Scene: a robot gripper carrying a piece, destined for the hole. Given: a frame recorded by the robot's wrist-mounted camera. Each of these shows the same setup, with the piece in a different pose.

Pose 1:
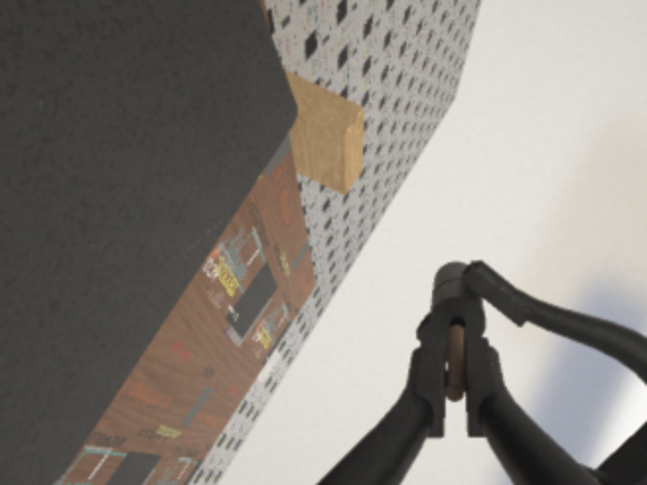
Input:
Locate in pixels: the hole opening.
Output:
[457, 323]
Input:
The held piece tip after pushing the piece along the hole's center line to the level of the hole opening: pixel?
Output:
[456, 327]

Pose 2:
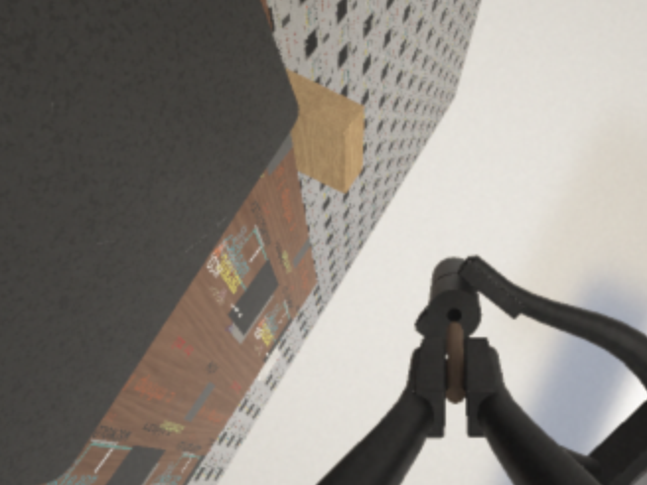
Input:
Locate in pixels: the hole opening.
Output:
[454, 315]
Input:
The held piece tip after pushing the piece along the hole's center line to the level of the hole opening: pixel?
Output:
[454, 315]

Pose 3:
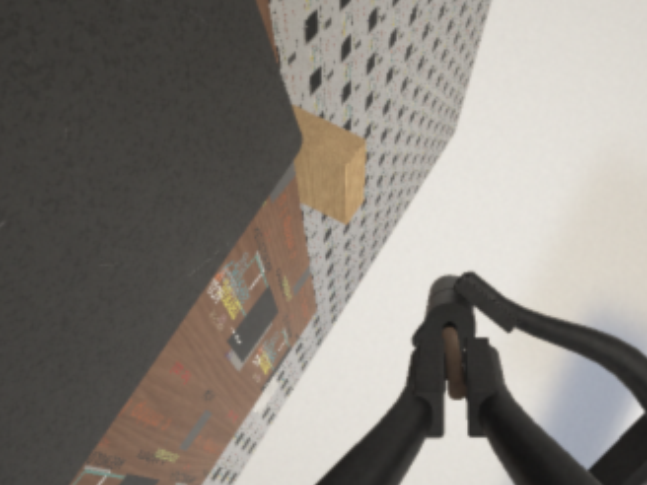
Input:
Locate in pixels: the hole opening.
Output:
[449, 328]
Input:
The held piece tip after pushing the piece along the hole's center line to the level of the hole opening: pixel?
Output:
[449, 319]

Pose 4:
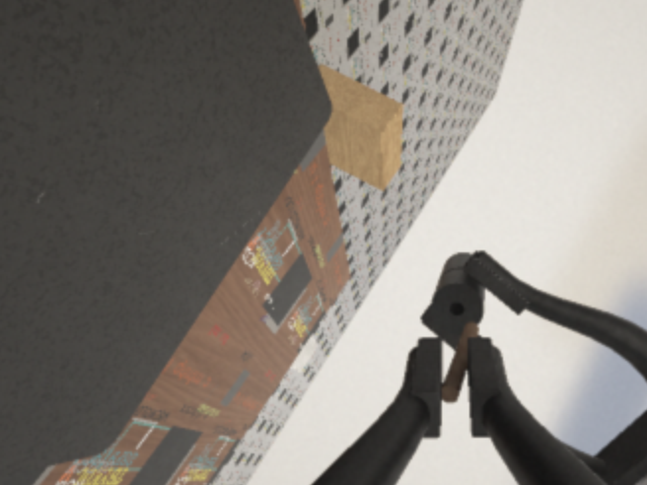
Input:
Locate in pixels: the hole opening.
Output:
[457, 309]
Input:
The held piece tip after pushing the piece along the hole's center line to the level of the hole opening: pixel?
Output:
[473, 312]

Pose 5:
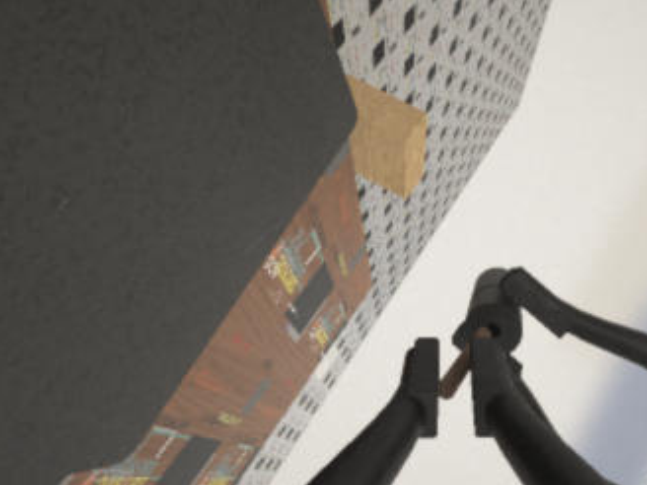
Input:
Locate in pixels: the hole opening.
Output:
[492, 331]
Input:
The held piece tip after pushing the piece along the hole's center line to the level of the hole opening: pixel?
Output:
[483, 333]

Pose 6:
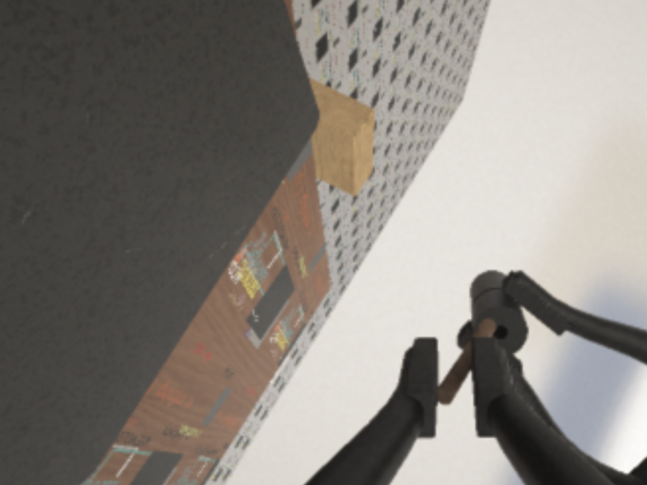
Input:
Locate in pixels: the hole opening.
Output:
[500, 332]
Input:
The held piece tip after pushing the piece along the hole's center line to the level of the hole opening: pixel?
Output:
[487, 313]

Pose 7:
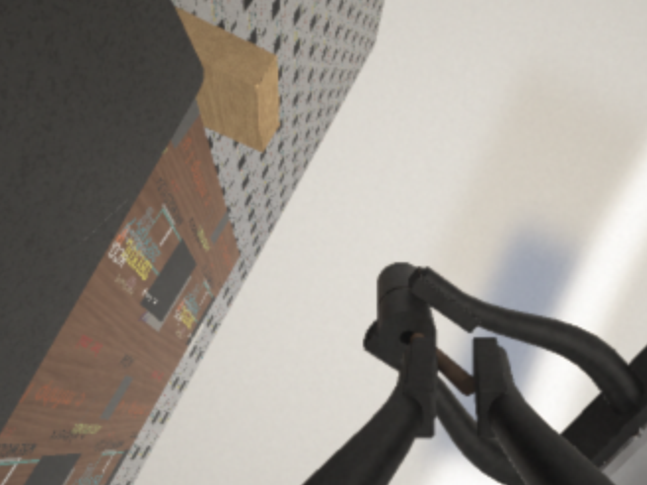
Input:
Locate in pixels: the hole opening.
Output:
[407, 337]
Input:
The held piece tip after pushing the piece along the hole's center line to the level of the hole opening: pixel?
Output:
[416, 338]

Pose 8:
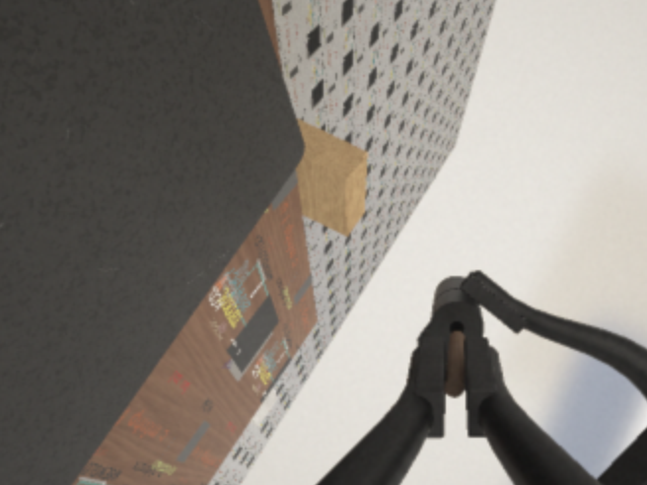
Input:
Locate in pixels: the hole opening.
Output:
[456, 328]
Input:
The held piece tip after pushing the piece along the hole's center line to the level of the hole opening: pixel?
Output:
[456, 327]
